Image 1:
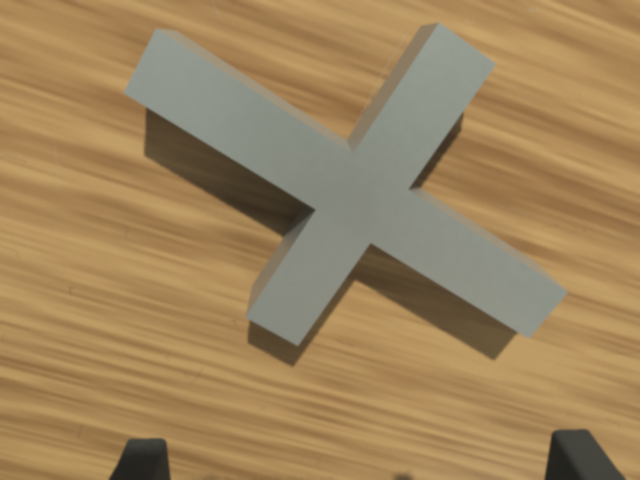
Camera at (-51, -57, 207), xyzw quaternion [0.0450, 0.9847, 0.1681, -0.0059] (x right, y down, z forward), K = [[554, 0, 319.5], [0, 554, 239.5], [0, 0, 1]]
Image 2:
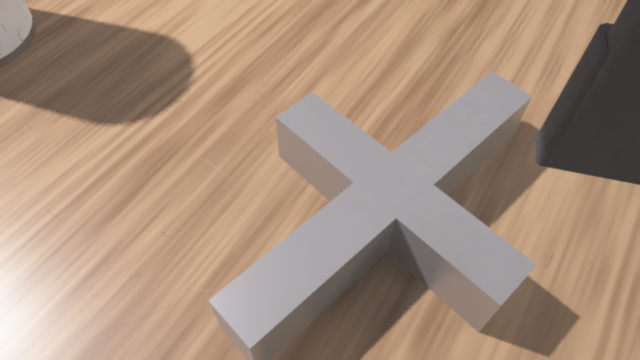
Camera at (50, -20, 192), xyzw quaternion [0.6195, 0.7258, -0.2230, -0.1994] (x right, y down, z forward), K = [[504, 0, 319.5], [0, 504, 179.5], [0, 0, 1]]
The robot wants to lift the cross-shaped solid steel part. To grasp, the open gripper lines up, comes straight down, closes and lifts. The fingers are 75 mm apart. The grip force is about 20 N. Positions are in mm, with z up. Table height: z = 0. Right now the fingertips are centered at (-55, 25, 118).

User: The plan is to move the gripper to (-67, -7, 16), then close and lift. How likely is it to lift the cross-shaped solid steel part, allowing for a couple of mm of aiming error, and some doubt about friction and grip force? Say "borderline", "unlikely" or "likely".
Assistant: likely
